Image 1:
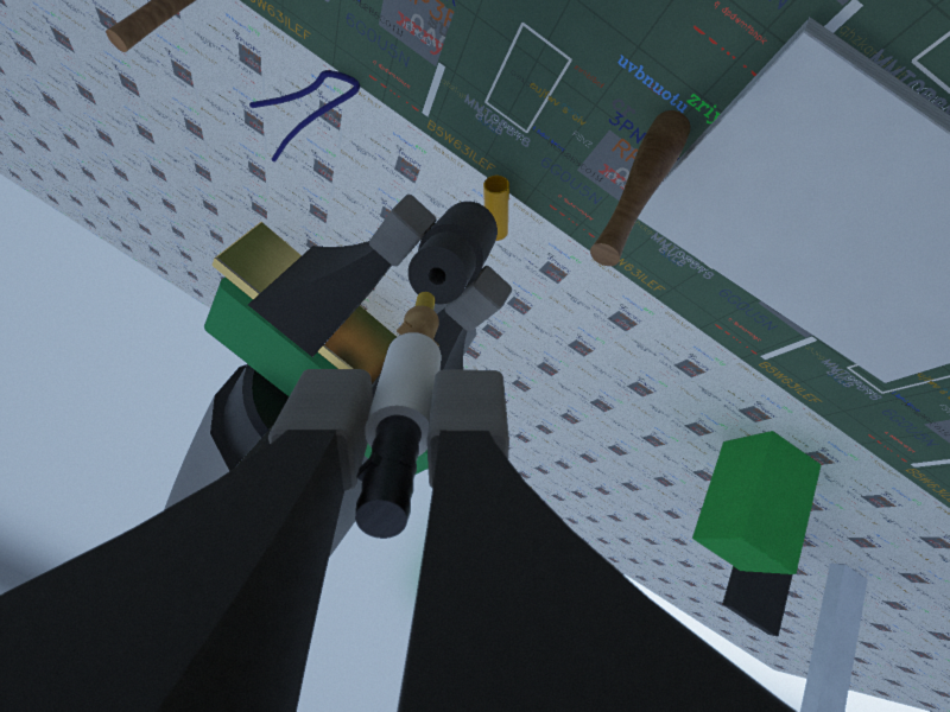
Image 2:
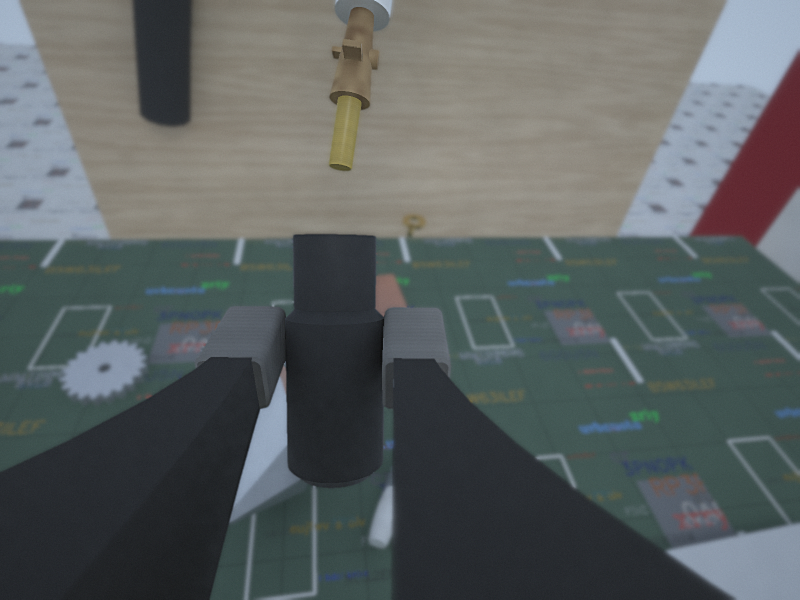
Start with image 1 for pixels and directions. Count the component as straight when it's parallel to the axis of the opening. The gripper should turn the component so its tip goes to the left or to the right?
So the tip goes to the right.
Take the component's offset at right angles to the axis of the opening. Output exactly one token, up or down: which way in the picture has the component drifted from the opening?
down
